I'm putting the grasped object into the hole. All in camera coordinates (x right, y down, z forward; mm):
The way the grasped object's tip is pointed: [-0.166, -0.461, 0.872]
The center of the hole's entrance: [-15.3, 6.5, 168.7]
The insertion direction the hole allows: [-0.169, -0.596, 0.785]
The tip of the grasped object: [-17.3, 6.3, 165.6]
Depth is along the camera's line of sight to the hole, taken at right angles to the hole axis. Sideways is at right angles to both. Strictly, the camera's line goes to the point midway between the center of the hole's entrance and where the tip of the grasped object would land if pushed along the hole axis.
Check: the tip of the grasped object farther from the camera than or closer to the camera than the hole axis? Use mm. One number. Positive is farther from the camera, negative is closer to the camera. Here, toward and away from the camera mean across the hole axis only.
-2.1
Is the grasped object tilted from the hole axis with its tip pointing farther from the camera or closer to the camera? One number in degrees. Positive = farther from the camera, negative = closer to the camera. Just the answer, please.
9
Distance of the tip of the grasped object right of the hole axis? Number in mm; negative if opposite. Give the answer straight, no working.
-2.2
